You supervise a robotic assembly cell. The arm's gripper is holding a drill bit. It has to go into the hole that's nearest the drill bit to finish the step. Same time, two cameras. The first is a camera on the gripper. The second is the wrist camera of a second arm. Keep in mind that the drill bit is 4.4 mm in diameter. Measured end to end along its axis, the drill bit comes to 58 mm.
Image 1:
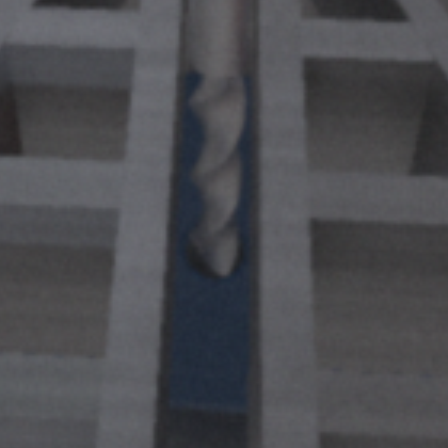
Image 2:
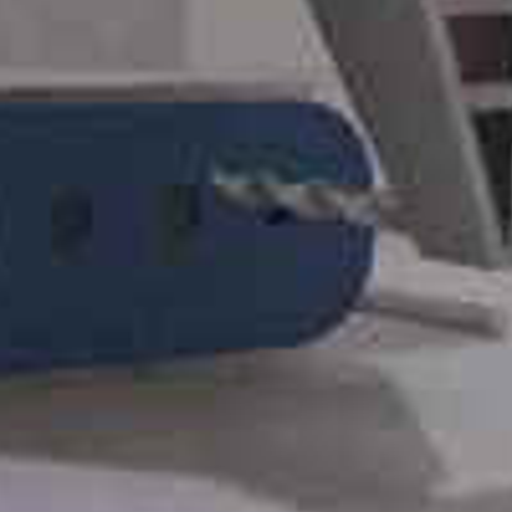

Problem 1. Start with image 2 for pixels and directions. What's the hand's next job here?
Move the drill bit 4 mm down in the image and 1 mm away from the camera. Then guide it straight in.
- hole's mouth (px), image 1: (214, 245)
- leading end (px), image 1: (213, 253)
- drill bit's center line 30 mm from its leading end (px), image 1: (218, 70)
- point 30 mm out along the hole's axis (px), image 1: (214, 76)
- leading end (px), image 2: (219, 181)
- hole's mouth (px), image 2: (181, 210)
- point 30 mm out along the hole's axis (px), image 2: (334, 239)
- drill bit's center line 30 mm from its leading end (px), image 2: (379, 207)
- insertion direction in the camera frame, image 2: [-0.49, 0.00, 0.87]
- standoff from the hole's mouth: 8 mm
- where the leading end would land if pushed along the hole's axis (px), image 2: (181, 175)
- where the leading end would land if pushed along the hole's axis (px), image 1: (213, 293)
